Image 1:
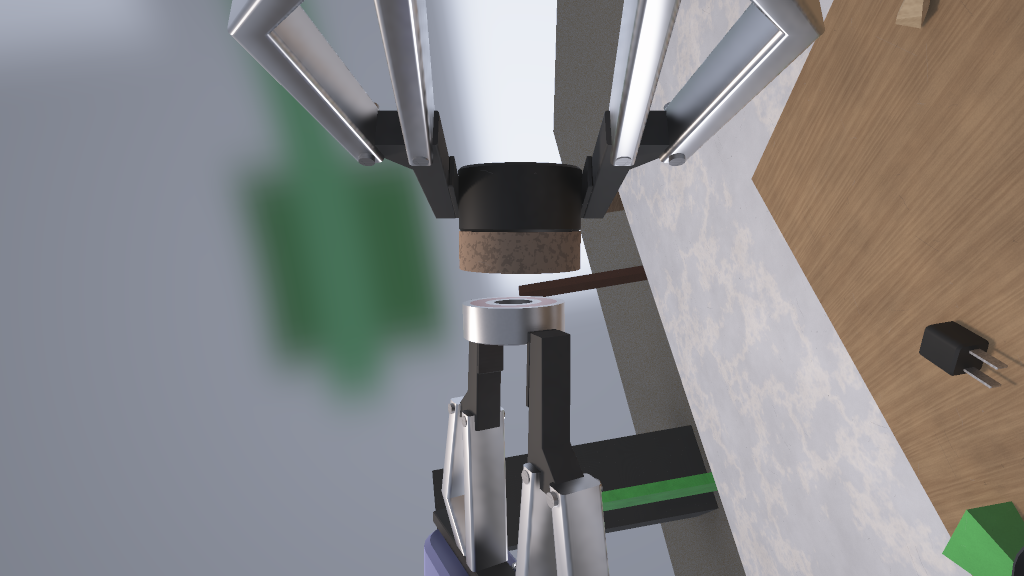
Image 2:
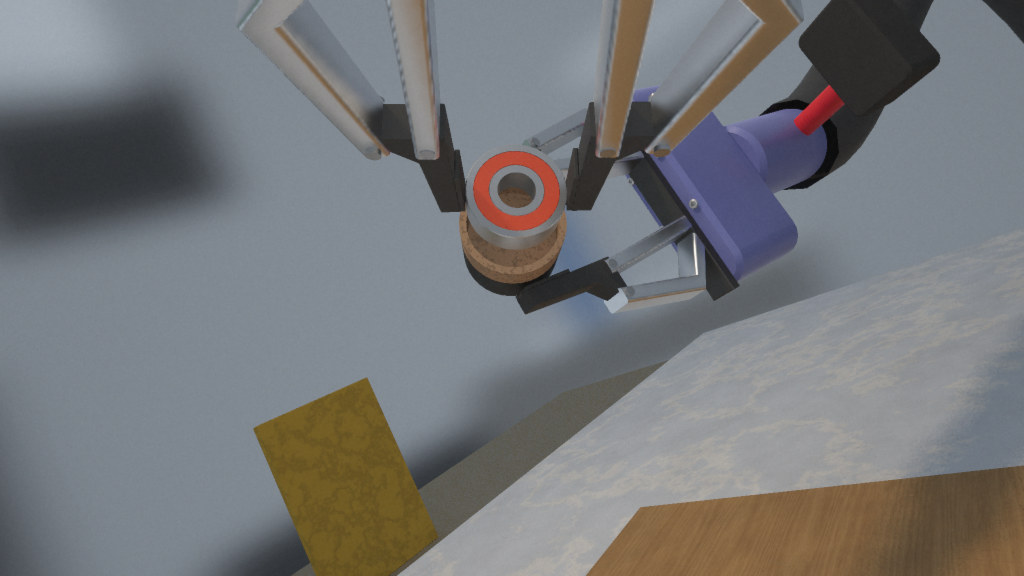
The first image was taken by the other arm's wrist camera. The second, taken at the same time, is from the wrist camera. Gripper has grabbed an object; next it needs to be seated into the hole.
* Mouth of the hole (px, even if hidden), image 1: (519, 267)
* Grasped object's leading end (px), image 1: (513, 301)
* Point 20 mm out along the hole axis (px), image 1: (519, 322)
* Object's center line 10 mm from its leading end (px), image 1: (514, 329)
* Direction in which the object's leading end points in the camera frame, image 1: [-0.02, -1.00, -0.09]
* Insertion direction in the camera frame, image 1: [0.00, -0.99, -0.13]
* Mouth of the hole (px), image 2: (513, 222)
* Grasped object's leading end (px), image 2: (514, 204)
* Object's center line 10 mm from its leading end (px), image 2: (516, 192)
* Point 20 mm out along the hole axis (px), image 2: (514, 201)
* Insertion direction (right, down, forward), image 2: [-0.03, 0.26, 0.96]
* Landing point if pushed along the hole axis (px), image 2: (513, 216)
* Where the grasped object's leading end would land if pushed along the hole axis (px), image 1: (513, 268)

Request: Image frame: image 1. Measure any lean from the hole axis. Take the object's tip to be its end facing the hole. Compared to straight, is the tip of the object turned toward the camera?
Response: No

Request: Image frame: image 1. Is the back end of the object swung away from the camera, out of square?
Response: No

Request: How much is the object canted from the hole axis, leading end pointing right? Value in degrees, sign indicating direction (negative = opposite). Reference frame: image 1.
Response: -1

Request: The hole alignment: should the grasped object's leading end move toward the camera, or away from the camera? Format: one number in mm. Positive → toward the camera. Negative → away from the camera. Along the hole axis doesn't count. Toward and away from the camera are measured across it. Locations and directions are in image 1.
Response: -1.3

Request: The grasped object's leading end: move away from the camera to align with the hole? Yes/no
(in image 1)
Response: Yes
